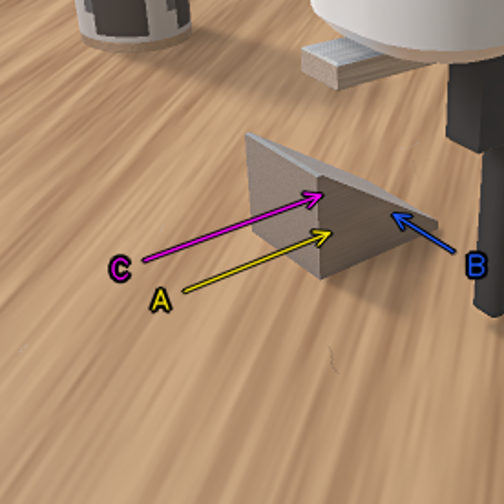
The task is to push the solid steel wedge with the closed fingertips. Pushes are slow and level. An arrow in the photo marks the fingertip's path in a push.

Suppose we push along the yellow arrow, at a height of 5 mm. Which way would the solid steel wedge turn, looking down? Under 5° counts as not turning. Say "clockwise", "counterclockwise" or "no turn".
counterclockwise
